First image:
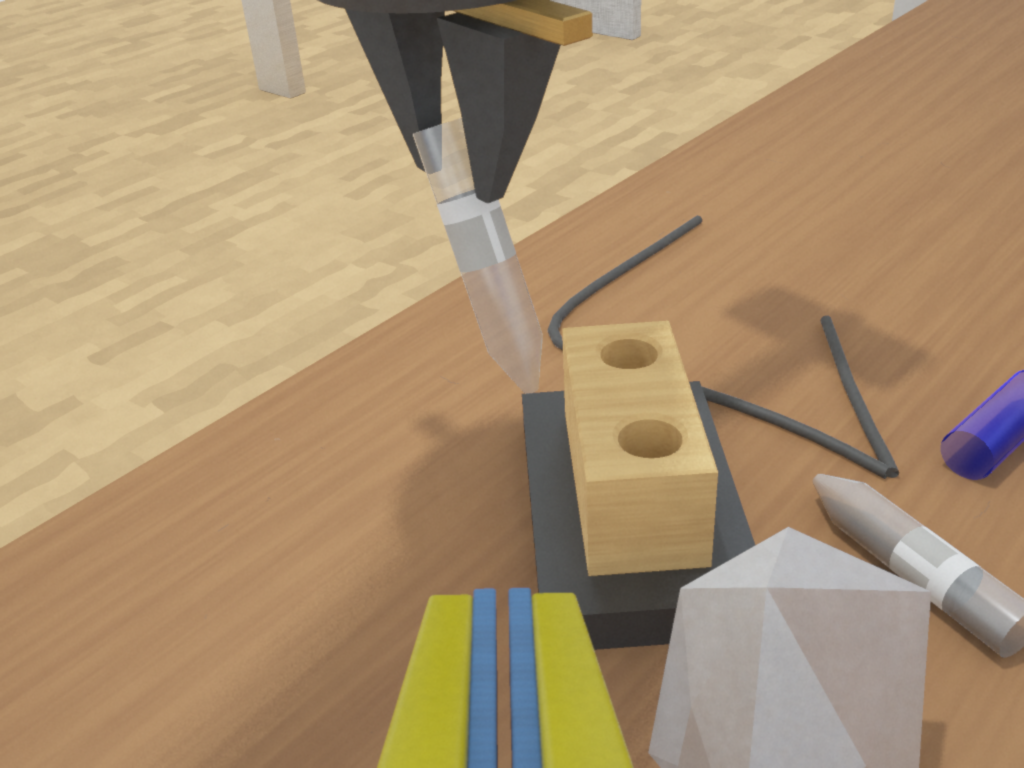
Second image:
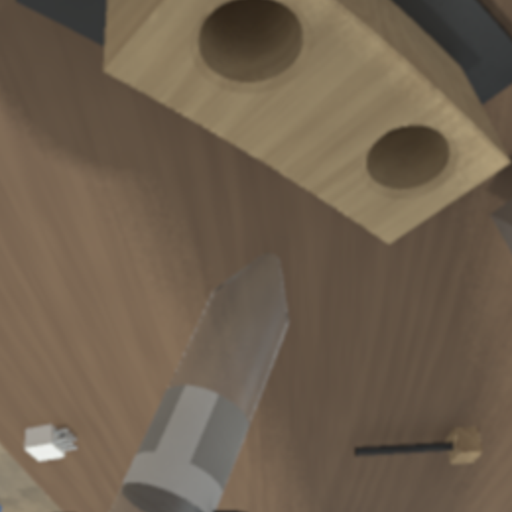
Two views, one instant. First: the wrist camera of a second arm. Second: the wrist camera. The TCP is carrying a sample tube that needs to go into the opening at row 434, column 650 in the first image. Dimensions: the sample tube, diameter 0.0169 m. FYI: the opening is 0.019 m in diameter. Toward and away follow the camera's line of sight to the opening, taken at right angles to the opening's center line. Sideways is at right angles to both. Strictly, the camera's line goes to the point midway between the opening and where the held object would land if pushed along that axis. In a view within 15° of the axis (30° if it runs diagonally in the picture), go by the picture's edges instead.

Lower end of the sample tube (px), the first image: [531, 391]
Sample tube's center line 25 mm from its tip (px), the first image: [504, 312]
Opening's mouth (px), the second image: [410, 163]
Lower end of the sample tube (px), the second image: [270, 259]
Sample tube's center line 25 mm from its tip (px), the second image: [233, 348]
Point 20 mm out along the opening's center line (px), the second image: [435, 232]
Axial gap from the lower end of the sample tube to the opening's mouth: 10.5 mm
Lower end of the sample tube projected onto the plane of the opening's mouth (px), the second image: [265, 224]
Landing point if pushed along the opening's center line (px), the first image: [533, 419]
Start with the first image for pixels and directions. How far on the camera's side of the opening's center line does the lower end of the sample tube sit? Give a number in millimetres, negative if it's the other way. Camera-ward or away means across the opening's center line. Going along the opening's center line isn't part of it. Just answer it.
-8.2
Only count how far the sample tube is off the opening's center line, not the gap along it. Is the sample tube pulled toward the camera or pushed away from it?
pushed
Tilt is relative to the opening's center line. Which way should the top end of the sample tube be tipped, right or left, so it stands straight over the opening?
It should be tipped right.
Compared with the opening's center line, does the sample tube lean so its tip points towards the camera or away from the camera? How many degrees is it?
18.1 degrees towards
